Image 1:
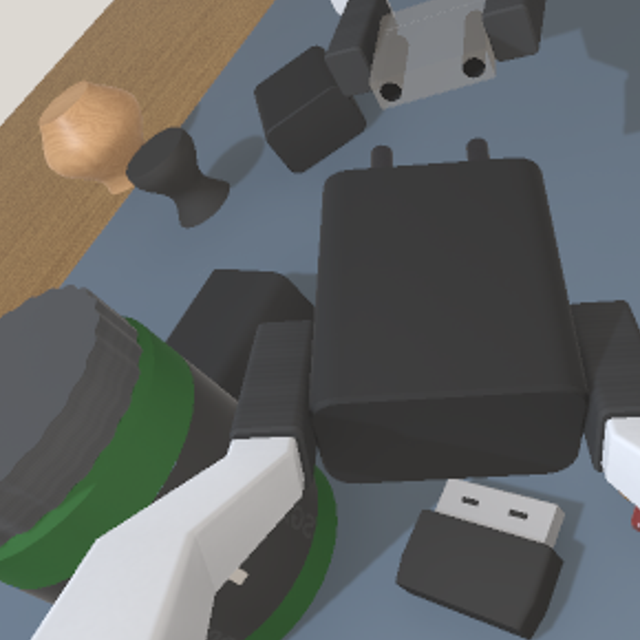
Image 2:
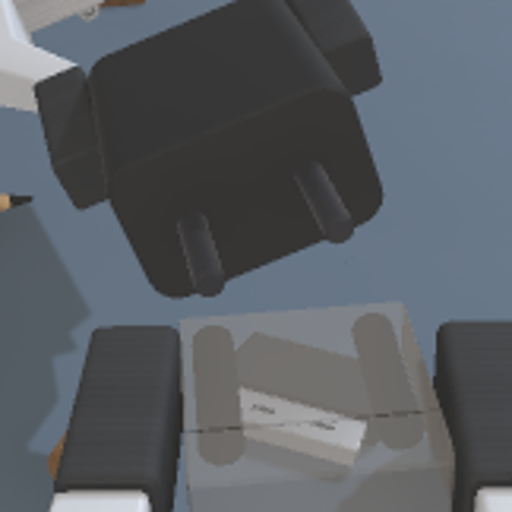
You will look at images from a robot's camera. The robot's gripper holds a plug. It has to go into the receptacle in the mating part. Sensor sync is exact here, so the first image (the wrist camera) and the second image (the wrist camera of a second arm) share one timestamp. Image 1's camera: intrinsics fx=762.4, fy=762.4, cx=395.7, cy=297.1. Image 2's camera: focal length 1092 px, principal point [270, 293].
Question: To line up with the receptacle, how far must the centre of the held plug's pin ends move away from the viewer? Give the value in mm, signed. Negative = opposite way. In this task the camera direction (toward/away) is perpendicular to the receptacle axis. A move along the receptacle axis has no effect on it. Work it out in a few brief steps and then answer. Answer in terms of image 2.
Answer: Image 2: tip at [275, 258], receptacle at [292, 335]
Image 1: tip at [429, 148], receptacle at [431, 80]
Let g be the gap along the axis, d the offset away from image 2's camera, and s the offset to the right in image 2
s ≈ -0.4 mm
In image 2 it looks 10.6 mm out along the axis: 0.6 g - 0.8 d = 10.6
In image 1 it looks 13.1 mm out along the axis: 0.57 g + 0.78 d + 0.25 s = 13.1
Solving: g = 20.4 mm, d = 2.0 mm
Final answer: -2.0
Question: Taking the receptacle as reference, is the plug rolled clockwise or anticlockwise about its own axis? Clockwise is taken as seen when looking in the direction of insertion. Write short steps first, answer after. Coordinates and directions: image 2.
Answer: Across its tip, its midline runs from [195, 291] to [354, 225]
Matched to the receptacle, that would run from [190, 269] to [358, 247]
So it's rolled about 18° clockwise
Final answer: Clockwise
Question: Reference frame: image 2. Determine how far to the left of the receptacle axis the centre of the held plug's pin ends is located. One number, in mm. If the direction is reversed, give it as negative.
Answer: 0.4
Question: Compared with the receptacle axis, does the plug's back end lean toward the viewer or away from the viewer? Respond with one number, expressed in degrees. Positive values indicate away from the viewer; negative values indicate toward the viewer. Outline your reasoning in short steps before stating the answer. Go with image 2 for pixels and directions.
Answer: Tip at [275, 258]
50 mm back along its center line: [217, 117]
If it were straight, that would be at [246, 105]
The difference has a component of 5.1 px away from the viewer
At about 5.32 px/mm, that's 5.1 / 5.32 = 1.0 mm
Its back end leans asin(1.0 / 50) = 1° that way, so its tip points toward the viewer
Final answer: 1
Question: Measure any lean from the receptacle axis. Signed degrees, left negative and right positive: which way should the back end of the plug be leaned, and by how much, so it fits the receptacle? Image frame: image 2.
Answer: +6°
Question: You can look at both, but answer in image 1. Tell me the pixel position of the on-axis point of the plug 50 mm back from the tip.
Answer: [443, 351]
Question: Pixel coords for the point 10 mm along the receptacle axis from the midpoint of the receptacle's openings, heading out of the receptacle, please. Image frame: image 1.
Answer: [428, 108]
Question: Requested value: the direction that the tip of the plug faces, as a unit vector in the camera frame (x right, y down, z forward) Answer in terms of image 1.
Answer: [-0.02, -0.77, 0.64]
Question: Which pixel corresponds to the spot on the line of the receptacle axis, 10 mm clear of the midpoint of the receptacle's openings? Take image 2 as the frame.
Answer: [283, 288]
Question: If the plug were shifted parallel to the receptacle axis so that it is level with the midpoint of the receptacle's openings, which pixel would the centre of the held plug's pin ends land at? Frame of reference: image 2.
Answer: [291, 349]
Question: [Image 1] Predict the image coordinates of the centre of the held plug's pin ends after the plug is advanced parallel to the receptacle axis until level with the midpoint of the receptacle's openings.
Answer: [435, 87]
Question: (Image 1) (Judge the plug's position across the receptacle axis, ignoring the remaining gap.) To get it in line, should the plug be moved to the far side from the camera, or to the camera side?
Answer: To the camera side, 1.8 mm.
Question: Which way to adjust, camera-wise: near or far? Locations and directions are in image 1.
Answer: Near.
